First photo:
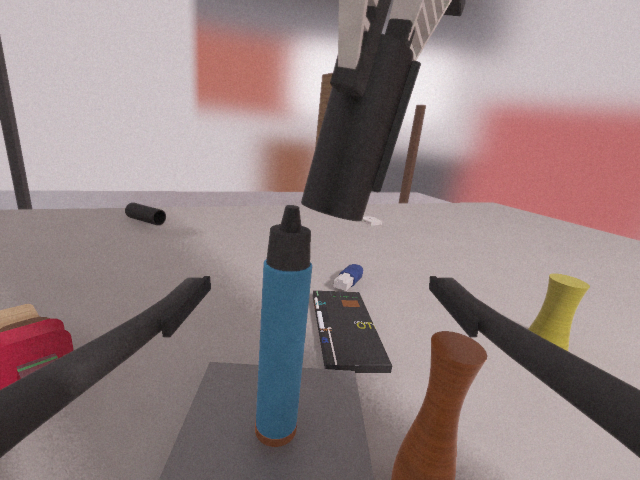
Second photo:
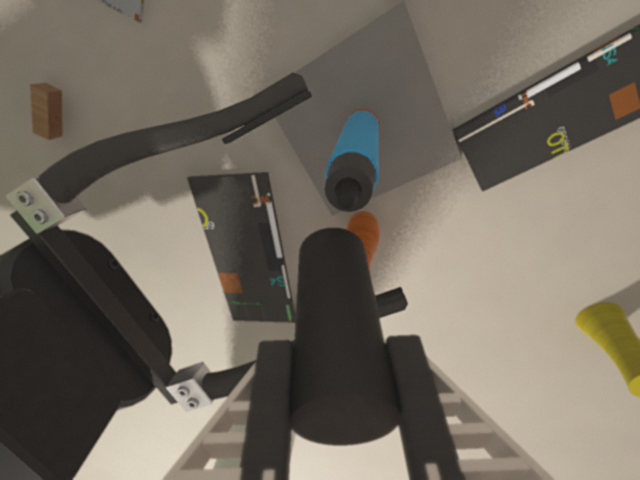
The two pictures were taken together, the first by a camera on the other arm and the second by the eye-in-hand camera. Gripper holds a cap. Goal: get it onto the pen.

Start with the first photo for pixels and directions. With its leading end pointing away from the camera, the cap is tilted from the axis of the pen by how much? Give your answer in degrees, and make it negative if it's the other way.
-6
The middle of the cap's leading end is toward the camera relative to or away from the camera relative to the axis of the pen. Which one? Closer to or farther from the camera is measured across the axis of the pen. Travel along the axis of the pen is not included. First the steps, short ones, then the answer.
The first photo: leading end at [331, 211], pen at [292, 206]
The second photo: leading end at [331, 254], pen at [345, 201]
Let g be the gap along the axis, d the offset away from the first photo's camera, and s the offset to the right in the first photo
s ≈ 12.4 mm
In the first photo it looks -0.6 mm out along the axis: 0.97 g + 0.23 d - 0.01 s = -0.6
In the second photo it looks -0.8 mm across the axis (right is positive): 0.8 d + 0.6 s = -0.8
Solving: g = 2.0 mm, d = -10.3 mm
=> toward
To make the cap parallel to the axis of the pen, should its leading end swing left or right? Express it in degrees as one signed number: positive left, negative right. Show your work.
Leading end at [331, 211]
30 mm back along its center line: [361, 110]
If it were straight, that would be at [343, 105]
The difference has a component of 19.0 px right
At about 3.59 px/mm, that's 19.0 / 3.59 = 5.3 mm
Its rear end leans asin(5.3 / 30) = 10° that way, so its leading end points left
=> -10
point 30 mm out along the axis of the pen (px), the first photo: [299, 110]
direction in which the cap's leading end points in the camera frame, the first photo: [-0.27, 0.94, 0.21]
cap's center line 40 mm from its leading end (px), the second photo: [342, 387]
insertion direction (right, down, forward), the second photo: [0.15, -0.50, 0.85]
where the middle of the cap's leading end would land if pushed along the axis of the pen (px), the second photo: [332, 250]
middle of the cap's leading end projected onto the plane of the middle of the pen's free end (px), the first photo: [330, 218]
